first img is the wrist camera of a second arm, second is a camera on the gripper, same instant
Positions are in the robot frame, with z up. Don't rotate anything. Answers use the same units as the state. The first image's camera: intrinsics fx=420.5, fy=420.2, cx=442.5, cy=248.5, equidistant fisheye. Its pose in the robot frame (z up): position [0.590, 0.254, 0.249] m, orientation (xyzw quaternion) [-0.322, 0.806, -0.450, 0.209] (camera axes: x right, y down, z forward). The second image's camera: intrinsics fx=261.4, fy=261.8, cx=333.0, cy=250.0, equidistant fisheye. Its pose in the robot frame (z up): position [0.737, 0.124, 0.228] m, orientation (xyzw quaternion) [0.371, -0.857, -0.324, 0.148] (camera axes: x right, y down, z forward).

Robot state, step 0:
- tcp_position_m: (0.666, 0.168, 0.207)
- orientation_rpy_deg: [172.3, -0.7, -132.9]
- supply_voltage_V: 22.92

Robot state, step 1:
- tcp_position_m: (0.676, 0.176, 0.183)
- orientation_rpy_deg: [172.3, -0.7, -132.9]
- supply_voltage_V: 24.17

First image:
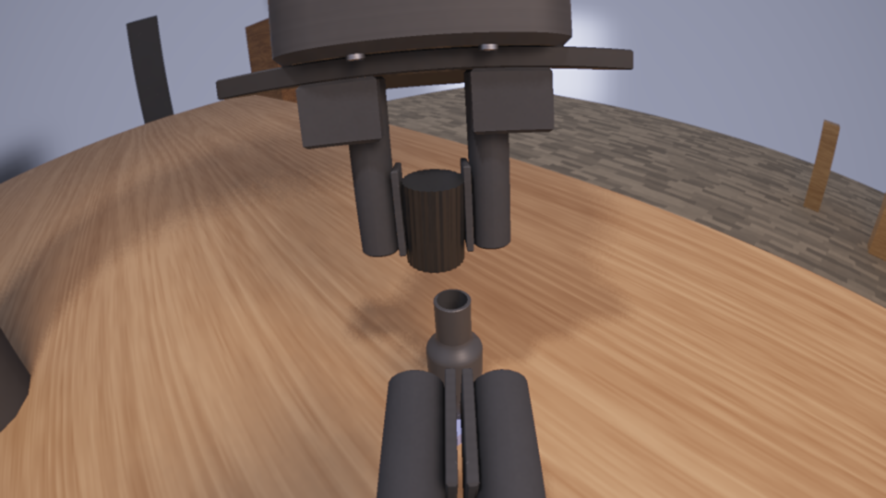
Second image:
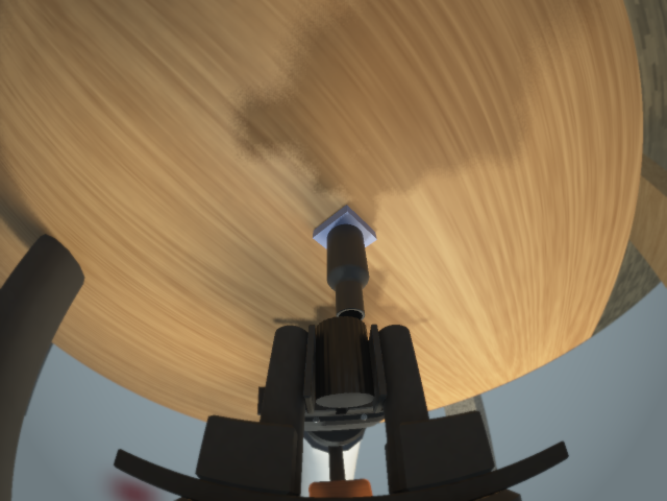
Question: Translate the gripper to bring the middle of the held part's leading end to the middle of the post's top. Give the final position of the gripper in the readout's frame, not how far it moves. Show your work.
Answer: Now at (0.676, 0.176, 0.183)
Move by (-0.009, 0.002, -0.011)
x: 0.676 - 0.009 = 0.667
y: 0.176 + 0.002 = 0.178
z: 0.183 - 0.011 = 0.172
So: (0.667, 0.178, 0.172)
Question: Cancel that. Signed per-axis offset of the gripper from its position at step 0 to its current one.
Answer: (0.010, 0.008, -0.024)
